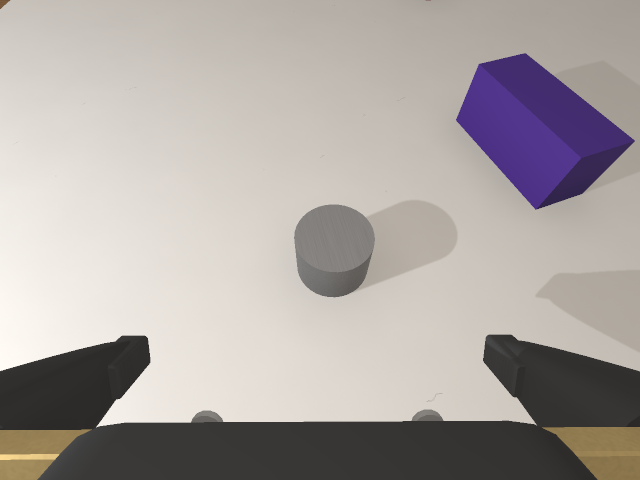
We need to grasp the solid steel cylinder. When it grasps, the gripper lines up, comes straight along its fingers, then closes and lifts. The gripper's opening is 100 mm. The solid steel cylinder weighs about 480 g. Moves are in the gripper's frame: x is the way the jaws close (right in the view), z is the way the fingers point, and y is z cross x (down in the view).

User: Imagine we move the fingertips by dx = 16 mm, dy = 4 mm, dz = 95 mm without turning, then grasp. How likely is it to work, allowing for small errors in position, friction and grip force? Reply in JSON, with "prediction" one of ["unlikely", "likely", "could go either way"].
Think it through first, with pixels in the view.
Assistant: Open fingertips: (257, 267) and (432, 267)
Their height above the table: 30 mm
Way in: clear.
The fingers overlap it by 7 mm from their tips.
They meet a corner or a slope.
That's too steep for friction to hold.
Answer: {"prediction": "unlikely"}

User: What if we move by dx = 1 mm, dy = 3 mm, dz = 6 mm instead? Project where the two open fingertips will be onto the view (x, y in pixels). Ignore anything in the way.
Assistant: (164, 348) and (477, 347)

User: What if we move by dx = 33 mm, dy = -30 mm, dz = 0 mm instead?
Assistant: (257, 253) and (611, 253)

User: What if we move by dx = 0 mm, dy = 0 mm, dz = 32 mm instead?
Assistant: (189, 305) and (444, 304)

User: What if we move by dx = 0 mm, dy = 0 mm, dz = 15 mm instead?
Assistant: (171, 326) and (462, 325)

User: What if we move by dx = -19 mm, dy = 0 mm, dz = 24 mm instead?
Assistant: (128, 314) and (400, 314)

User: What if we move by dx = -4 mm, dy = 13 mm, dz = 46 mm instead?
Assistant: (192, 321) and (421, 320)

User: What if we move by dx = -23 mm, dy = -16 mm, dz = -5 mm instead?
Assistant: (52, 305) and (415, 304)
